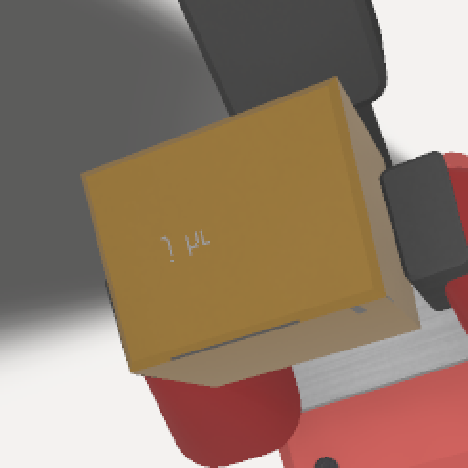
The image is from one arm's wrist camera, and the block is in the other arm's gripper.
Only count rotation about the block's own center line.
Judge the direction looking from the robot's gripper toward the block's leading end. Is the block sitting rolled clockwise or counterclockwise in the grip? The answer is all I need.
Counterclockwise
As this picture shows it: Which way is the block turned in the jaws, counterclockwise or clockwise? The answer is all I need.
Clockwise
